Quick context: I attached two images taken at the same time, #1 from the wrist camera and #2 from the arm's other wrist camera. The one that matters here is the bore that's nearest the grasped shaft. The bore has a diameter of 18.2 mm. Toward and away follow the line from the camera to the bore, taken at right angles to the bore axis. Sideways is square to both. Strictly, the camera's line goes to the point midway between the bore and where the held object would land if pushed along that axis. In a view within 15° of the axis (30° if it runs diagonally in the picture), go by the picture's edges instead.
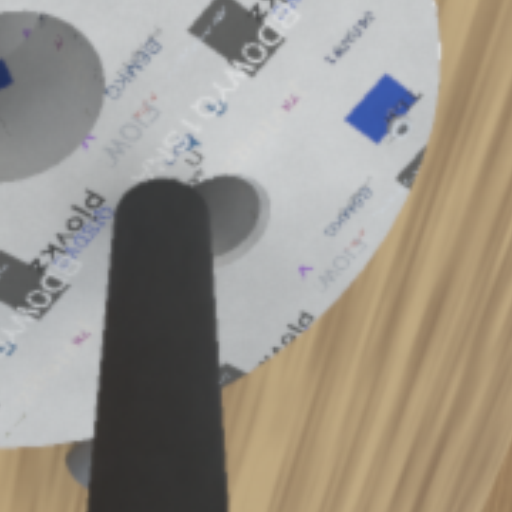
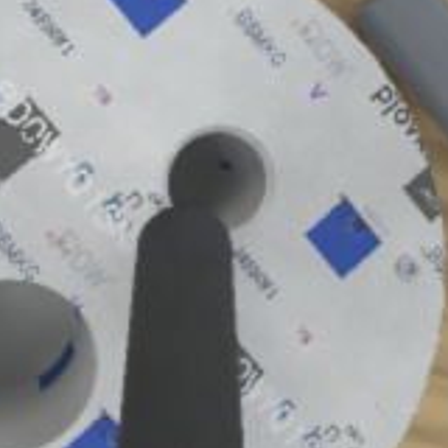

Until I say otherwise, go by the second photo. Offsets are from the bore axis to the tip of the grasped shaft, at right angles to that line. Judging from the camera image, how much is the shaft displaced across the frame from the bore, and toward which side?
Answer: 6.9 mm toward the left
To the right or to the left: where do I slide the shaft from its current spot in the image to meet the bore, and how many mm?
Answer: To the right, 6.9 mm
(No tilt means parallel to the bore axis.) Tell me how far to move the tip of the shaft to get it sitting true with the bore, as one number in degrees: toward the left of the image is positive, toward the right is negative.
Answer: 11°
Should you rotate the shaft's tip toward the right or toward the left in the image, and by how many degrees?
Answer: Toward the left, 11°
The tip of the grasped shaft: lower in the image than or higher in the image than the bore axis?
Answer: Lower
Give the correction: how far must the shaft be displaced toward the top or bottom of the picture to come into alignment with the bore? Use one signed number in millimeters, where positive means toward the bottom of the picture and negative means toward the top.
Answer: -10.7 mm
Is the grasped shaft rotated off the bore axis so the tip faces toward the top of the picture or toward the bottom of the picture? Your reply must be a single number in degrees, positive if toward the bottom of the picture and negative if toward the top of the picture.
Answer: -18
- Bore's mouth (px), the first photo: (216, 222)
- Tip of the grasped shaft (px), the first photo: (161, 221)
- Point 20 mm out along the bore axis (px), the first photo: (261, 293)
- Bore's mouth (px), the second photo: (219, 183)
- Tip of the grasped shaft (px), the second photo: (184, 248)
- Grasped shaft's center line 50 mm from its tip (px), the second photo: (180, 430)
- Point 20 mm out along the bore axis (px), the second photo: (246, 199)
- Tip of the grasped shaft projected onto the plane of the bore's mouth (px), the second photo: (180, 245)
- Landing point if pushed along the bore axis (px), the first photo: (155, 210)
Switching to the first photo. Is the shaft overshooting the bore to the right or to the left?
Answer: left
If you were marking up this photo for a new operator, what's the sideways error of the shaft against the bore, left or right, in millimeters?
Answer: Left, 8.1 mm
